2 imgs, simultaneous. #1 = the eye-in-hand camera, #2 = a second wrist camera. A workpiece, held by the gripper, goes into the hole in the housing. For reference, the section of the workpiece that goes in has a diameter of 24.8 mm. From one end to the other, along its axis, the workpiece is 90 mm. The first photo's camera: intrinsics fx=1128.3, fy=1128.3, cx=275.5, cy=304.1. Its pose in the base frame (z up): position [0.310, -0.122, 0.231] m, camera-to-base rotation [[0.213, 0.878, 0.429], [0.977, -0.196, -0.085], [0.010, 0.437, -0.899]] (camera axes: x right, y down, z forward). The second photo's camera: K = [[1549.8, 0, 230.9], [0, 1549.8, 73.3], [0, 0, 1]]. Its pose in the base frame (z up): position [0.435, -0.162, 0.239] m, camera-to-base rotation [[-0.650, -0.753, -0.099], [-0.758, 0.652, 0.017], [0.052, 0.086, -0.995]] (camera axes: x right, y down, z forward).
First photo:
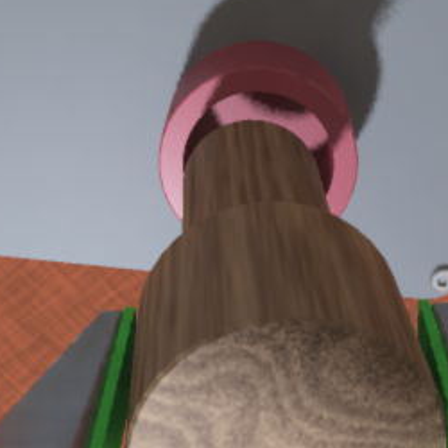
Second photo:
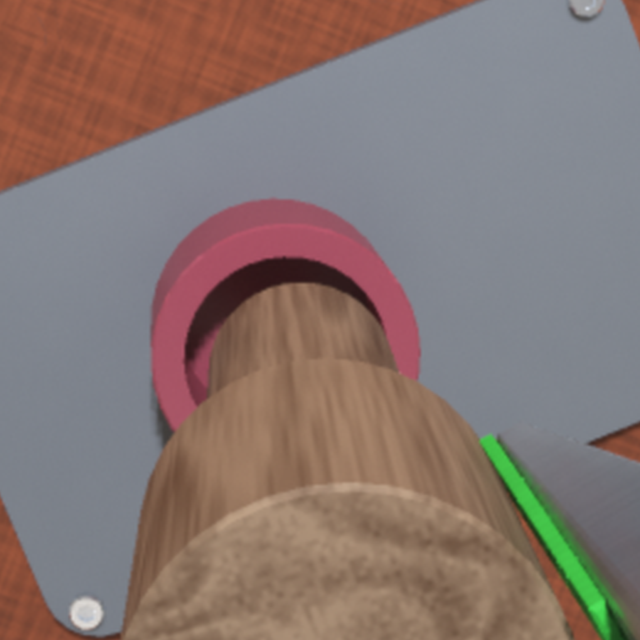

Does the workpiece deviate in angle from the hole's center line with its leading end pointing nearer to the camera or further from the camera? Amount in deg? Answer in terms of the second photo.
0 deg
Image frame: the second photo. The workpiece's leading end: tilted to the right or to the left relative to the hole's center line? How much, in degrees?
3 deg right
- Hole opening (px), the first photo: [258, 166]
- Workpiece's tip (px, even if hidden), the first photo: [251, 183]
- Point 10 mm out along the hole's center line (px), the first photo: [258, 184]
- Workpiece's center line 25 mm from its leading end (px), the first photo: [258, 236]
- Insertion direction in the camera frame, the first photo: [-0.01, -0.44, 0.90]
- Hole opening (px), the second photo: [286, 357]
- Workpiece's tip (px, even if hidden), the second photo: [300, 370]
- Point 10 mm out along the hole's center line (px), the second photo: [293, 377]
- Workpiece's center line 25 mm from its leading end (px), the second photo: [309, 433]
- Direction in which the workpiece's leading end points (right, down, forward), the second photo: [0.00, -0.10, 0.99]
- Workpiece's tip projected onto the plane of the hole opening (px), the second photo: [294, 352]
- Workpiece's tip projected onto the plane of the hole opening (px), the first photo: [251, 166]
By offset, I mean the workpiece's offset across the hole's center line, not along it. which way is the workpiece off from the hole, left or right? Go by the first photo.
left
